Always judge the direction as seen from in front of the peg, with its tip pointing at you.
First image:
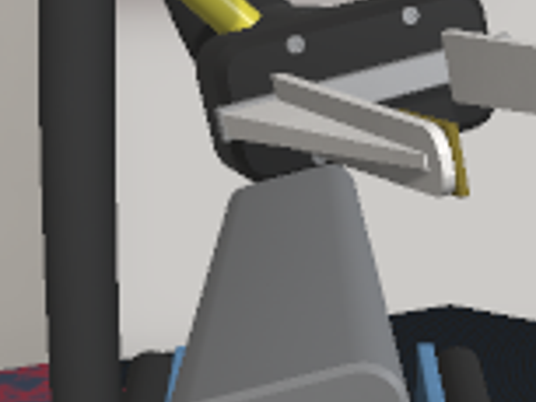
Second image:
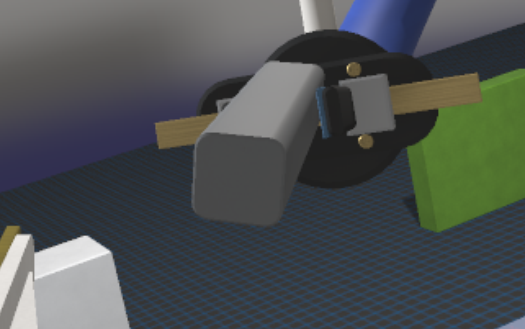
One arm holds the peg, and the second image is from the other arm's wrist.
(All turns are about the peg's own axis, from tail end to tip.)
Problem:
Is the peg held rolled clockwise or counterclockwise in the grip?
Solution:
clockwise

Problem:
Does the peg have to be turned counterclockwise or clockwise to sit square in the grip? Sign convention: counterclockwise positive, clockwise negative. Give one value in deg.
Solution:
14.2
